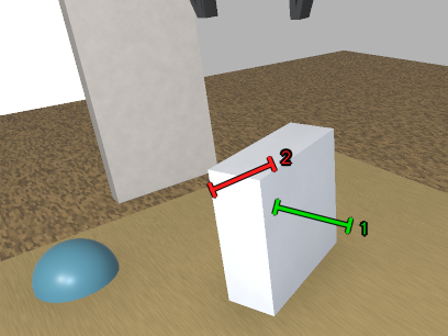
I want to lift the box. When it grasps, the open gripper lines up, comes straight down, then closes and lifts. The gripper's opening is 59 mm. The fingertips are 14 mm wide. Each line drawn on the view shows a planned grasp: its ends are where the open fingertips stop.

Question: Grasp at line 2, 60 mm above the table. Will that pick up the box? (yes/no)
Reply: no
